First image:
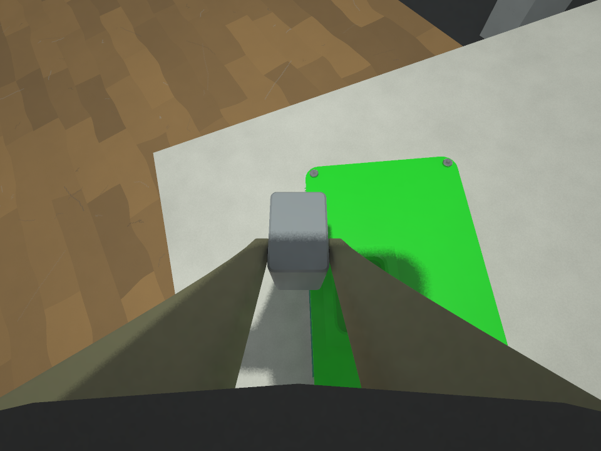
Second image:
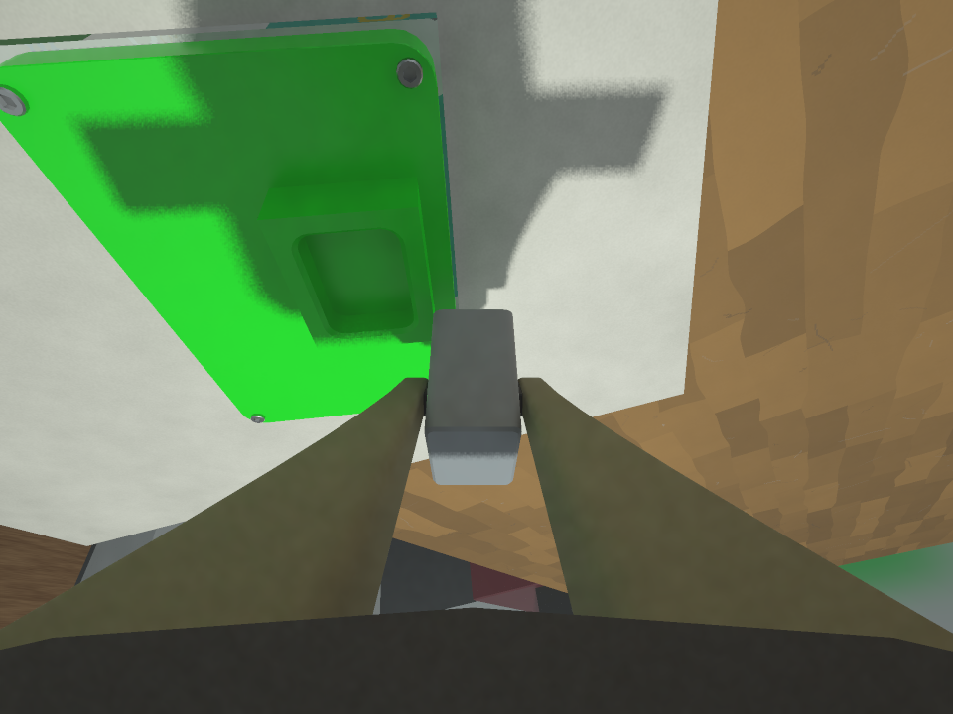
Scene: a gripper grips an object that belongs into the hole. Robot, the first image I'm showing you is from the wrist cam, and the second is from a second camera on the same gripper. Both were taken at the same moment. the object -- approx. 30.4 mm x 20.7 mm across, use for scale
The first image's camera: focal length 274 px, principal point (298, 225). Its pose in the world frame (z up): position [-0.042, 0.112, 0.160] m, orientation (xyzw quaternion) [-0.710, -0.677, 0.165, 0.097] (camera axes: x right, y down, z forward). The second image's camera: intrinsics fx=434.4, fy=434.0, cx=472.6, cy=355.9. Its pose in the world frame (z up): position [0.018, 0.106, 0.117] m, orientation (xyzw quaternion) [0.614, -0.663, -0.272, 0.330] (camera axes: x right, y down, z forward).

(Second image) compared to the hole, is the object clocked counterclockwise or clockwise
clockwise
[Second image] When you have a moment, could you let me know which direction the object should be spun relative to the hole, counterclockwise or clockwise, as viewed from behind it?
Counterclockwise
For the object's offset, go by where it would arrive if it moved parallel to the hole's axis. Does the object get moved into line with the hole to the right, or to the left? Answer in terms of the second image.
left
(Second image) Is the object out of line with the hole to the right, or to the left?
right
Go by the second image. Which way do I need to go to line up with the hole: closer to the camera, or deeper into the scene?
Closer to the camera.
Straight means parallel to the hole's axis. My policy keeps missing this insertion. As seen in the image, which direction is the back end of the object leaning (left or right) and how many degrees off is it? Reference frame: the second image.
Left, 5.8 degrees
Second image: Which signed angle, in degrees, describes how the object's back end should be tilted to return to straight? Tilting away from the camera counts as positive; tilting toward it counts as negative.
-2.0°
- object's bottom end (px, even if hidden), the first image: (298, 257)
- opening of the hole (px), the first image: (361, 292)
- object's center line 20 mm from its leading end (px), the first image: (298, 243)
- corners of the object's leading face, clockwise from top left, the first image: (278, 228), (317, 228), (319, 288), (276, 288)
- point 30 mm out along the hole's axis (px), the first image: (370, 281)
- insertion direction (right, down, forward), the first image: [0.10, 0.36, 0.93]
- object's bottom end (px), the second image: (473, 345)
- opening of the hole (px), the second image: (361, 290)
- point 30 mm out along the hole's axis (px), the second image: (353, 380)
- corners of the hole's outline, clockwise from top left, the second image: (291, 239), (397, 230), (416, 329), (332, 337)
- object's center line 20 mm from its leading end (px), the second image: (473, 405)
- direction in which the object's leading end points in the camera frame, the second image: [0.00, -0.79, 0.62]
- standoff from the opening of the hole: 0.9 cm
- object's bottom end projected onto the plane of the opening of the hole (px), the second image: (469, 322)
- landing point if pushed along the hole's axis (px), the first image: (300, 261)
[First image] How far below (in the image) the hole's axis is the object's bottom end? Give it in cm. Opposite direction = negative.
-1.5
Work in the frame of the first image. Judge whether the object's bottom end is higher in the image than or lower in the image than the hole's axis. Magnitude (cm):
1.5 cm higher
